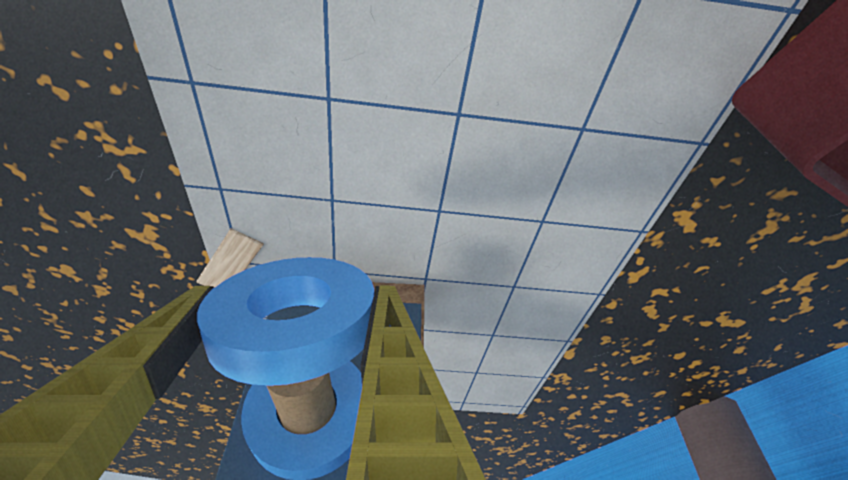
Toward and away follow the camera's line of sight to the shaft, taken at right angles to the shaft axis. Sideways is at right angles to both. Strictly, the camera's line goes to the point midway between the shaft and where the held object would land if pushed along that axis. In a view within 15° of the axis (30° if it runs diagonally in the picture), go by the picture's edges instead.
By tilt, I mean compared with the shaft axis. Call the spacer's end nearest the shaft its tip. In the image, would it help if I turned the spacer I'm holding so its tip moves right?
Yes
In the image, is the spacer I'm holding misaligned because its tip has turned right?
No
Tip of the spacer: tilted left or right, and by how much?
Left by 5°
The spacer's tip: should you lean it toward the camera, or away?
away
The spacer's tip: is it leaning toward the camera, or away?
toward
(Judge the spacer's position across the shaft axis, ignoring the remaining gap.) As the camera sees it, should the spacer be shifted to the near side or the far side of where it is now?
the far side
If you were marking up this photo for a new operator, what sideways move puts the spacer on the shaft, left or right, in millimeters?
Left, 3 mm
